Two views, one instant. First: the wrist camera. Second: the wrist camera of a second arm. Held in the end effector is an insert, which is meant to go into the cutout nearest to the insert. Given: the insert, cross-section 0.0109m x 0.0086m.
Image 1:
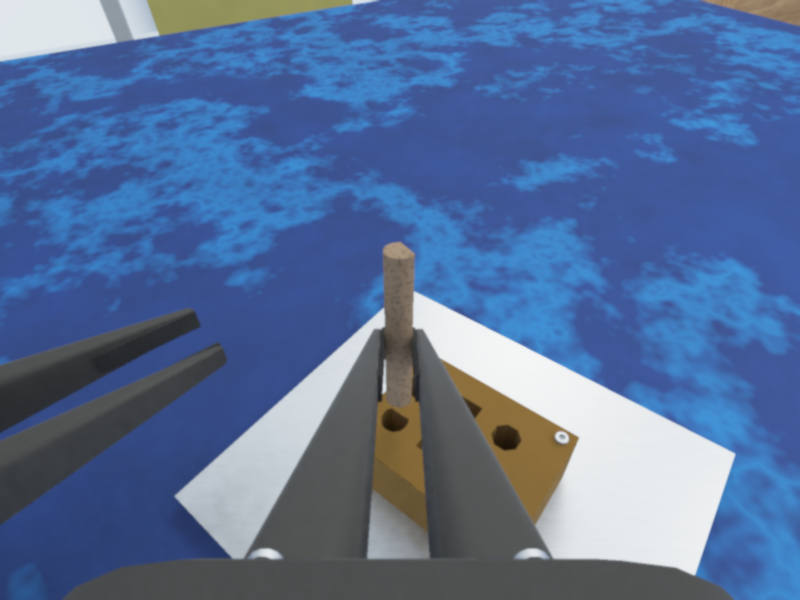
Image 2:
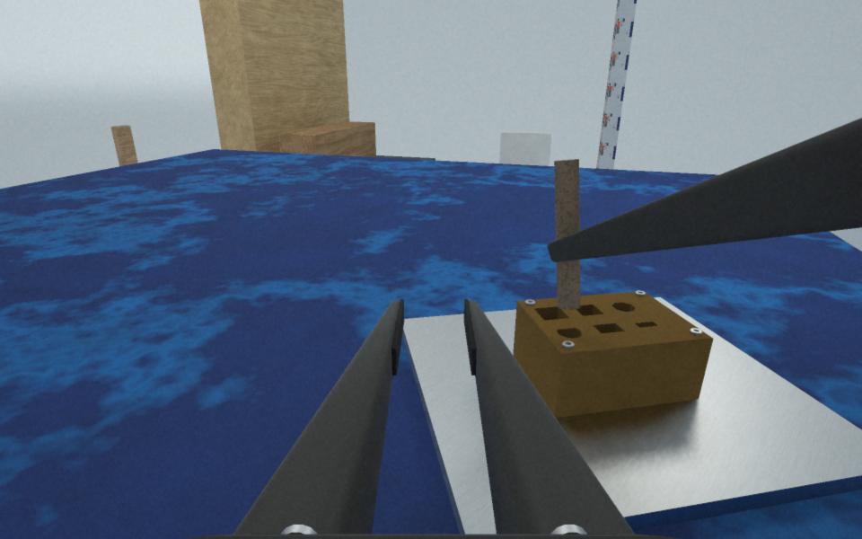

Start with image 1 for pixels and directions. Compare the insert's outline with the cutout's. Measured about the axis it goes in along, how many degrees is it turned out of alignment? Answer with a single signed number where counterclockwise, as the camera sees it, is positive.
-21 degrees
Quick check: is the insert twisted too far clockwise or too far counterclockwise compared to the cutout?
clockwise
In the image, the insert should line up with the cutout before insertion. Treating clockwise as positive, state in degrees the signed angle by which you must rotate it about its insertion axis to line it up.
-21°
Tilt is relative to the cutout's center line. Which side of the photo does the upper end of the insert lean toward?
The right.
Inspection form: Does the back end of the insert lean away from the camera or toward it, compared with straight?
The back end leans 8° away from the camera.
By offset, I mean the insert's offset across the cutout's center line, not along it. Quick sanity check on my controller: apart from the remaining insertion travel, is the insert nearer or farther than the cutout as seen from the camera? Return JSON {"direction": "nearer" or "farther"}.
{"direction": "farther"}
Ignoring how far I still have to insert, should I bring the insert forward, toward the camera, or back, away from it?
I should bring it forward.
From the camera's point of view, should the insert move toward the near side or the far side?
Toward the near side.
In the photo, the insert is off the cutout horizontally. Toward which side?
The right side
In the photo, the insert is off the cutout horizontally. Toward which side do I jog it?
The left side
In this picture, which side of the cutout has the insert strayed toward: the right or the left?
It has strayed toward the right.
